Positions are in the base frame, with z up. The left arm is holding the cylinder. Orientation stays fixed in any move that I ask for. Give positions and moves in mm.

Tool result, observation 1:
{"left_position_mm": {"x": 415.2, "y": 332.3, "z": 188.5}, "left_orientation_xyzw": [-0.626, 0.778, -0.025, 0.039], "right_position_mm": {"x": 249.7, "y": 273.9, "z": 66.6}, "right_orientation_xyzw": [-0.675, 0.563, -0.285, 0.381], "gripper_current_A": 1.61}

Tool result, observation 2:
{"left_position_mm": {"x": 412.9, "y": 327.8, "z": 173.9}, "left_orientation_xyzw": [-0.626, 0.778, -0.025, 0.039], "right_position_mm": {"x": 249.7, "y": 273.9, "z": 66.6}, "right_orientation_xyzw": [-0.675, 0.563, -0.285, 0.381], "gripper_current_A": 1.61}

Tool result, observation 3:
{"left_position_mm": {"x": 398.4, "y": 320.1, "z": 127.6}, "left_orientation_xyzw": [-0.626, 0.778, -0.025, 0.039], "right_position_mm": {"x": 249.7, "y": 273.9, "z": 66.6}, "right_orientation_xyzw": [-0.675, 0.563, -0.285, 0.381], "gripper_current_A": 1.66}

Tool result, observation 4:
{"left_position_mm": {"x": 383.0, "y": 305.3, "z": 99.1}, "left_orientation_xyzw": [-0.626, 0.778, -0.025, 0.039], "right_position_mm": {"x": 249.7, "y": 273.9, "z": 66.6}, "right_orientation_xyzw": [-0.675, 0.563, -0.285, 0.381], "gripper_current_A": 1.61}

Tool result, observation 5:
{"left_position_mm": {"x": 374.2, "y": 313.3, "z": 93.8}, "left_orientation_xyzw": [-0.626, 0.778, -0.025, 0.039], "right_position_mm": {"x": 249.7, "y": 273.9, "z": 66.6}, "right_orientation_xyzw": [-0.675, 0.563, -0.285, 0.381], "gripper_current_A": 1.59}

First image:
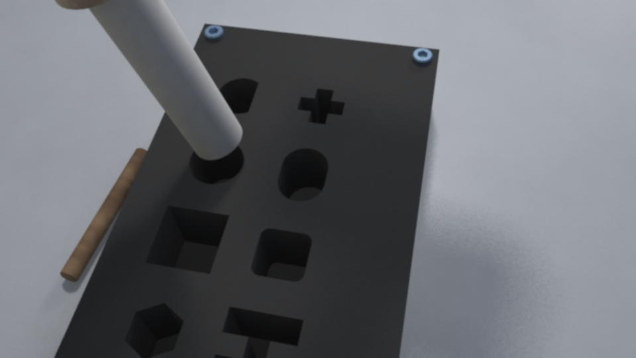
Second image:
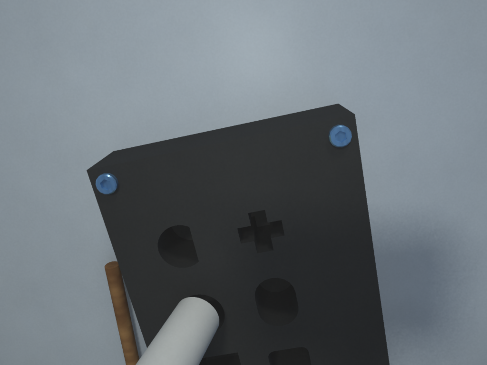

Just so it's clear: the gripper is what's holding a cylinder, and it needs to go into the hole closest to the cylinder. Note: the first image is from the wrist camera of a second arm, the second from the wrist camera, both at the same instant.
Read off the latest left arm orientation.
[-0.626, 0.778, -0.025, 0.039]

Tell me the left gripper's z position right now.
93.8 mm

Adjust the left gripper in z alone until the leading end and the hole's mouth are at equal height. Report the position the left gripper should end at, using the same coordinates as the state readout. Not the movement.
{"x": 374.2, "y": 313.3, "z": 87.5}
